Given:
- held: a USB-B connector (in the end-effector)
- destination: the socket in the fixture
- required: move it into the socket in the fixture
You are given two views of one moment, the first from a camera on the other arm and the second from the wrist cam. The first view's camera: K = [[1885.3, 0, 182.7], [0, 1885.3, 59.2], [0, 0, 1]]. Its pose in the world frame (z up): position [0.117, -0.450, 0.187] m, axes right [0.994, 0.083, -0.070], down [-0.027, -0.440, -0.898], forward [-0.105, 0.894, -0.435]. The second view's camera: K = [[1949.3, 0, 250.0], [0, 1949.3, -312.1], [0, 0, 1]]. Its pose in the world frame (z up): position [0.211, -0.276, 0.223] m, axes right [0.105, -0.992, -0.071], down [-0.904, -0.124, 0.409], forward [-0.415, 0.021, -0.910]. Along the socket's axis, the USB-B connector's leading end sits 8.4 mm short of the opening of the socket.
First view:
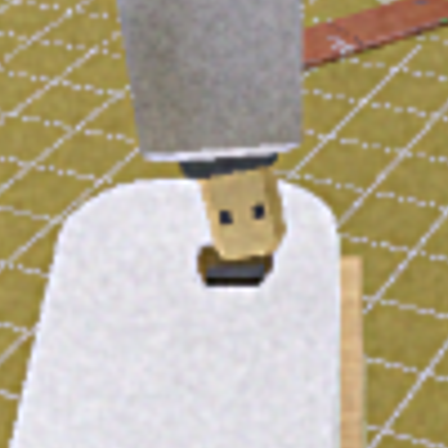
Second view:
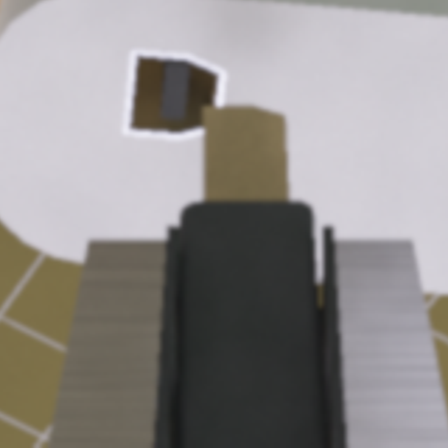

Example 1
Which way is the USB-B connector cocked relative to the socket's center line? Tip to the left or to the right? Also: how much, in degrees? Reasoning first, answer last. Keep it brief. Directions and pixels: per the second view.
Tip at (244, 136)
30 mm back along its center line: (250, 421)
If it were straight, that would be at (243, 385)
The difference has a component of 8.9 px to the right
At about 13.19 px/mm, that's 8.9 / 13.19 = 0.7 mm
Its back end leans asin(0.7 / 30) = 1° that way, so its tip points to the left
Final answer: 1 degree left
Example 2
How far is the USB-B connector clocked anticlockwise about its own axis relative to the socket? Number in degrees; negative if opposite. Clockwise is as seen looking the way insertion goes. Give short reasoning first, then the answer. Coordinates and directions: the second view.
Across its tip, its midline runs from (203, 136) to (285, 135)
Matched to the socket, that would run from (203, 133) to (285, 139)
So it's rolled about 6° anticlockwise
Final answer: 6
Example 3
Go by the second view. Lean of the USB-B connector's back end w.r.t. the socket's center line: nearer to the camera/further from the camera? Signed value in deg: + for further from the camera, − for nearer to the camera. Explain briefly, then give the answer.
Tip at (244, 136)
30 mm back along its center line: (250, 421)
If it were straight, that would be at (243, 385)
The difference has a component of 37.5 px further from the camera
At about 9.97 px/mm, that's 37.5 / 9.97 = 3.8 mm
Its back end leans asin(3.8 / 30) = 7° that way, so its tip points nearer to the camera
Final answer: 7
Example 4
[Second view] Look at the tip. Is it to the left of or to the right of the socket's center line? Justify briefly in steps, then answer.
Tip at (244, 136), socket at (174, 96)
Gap along the axis ≈ 8.4 mm
Pushed straight in, it lands at (244, 80)
Its miss has a component of 69.6 px to the right
Scale that way ≈ 10.7 px/mm
Offset = 69.6 / 10.7 = 6.5 mm
Final answer: Right
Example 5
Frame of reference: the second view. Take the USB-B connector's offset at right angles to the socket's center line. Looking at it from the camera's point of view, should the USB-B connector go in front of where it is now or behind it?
behind
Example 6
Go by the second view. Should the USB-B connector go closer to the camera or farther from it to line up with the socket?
Farther
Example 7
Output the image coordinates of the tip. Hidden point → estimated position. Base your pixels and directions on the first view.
(250, 237)
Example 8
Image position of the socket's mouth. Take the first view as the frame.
(234, 265)
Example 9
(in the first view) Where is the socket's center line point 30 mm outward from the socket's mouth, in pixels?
(217, 33)
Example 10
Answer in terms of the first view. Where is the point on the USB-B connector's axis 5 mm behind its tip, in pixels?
(241, 199)
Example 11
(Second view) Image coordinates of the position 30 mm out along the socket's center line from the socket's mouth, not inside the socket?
(161, 325)
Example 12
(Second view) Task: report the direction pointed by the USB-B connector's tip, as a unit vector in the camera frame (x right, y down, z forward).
[-0.02, -0.53, 0.85]
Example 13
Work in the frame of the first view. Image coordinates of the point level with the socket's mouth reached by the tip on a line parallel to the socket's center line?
(254, 300)
